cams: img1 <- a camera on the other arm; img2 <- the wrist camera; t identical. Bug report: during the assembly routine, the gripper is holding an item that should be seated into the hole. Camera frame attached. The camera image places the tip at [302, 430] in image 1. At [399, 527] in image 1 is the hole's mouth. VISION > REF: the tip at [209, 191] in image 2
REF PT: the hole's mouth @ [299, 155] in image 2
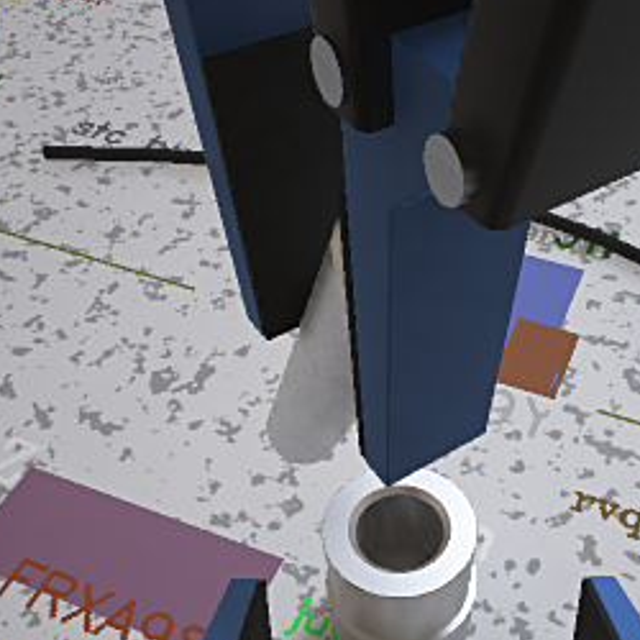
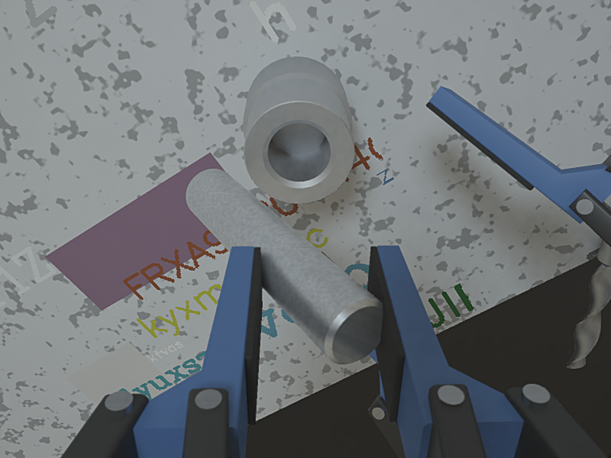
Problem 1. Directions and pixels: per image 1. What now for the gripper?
Tilt the item's rear end 14° left and 26° to the far side, pivoting on its tip. Move the item 20.8 mm right and 23.9 mm to the near side. Then push it straight in.
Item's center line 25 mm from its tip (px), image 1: [318, 400]
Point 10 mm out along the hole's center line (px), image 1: [399, 505]
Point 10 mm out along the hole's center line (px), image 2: [299, 166]
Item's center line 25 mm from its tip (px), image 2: [241, 222]
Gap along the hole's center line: 12.4 mm
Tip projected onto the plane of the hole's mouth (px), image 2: [213, 176]
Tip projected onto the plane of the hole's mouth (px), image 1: [308, 461]

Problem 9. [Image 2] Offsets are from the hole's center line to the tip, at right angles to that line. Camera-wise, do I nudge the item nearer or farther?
nearer

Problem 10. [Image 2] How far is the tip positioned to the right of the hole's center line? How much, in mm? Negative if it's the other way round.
-29.3

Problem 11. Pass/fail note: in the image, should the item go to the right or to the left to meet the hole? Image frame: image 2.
To the right
